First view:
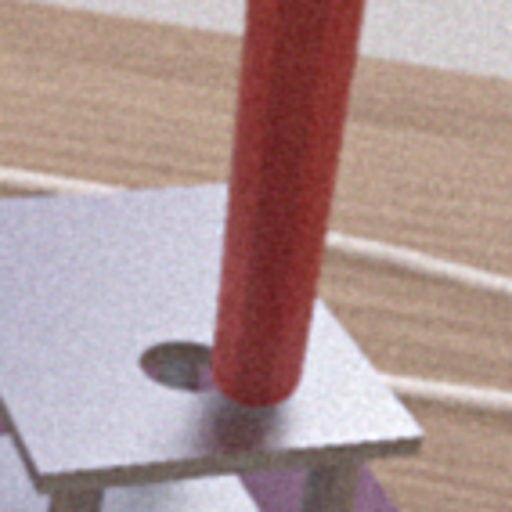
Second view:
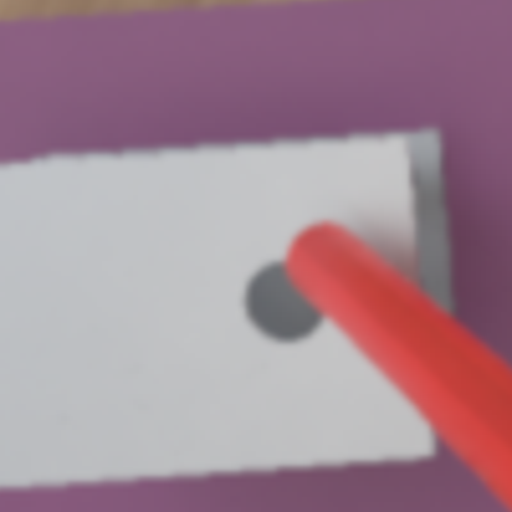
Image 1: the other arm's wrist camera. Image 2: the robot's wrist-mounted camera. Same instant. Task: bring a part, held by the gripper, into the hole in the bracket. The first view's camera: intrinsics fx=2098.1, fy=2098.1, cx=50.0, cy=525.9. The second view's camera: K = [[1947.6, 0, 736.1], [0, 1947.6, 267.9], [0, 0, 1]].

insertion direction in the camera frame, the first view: [-0.07, 0.82, 0.57]

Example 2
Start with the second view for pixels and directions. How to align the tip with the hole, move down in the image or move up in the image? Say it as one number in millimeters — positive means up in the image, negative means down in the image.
-5.0

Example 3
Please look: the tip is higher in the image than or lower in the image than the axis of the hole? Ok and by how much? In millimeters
higher, 5.0 mm

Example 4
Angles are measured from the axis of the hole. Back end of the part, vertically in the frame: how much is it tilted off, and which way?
10°, down

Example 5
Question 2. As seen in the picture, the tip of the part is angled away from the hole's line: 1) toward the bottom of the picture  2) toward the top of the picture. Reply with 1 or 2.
2
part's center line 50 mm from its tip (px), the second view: [472, 398]
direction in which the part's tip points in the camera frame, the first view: [0.01, 0.48, 0.88]
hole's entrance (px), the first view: [188, 365]
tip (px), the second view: [323, 258]
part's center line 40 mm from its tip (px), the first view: [295, 76]
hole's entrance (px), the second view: [286, 301]
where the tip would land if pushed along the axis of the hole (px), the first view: [253, 389]
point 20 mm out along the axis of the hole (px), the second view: [248, 323]
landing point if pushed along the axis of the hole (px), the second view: [327, 256]
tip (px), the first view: [256, 368]
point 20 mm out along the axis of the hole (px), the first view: [212, 170]

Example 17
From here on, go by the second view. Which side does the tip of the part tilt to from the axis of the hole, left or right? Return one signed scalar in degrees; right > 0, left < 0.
-24

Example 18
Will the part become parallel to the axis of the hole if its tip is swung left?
no

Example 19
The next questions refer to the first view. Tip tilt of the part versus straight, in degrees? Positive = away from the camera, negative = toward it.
+27°

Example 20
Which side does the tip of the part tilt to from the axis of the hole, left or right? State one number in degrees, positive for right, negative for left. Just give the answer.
1
